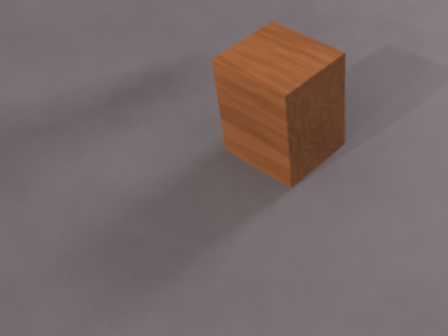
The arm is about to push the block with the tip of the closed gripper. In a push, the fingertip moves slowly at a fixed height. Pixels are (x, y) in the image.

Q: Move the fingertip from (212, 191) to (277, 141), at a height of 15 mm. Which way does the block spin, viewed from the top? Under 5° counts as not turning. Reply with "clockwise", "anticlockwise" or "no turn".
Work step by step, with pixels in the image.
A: In the image, it goes mostly right.
The center of mass is at (281, 103). Projected to the push's height, it's at (282, 115).
The push's line passes below the center of mass.
Pushing right, below the center of mass, turns it counterclockwise.
Answer: anticlockwise
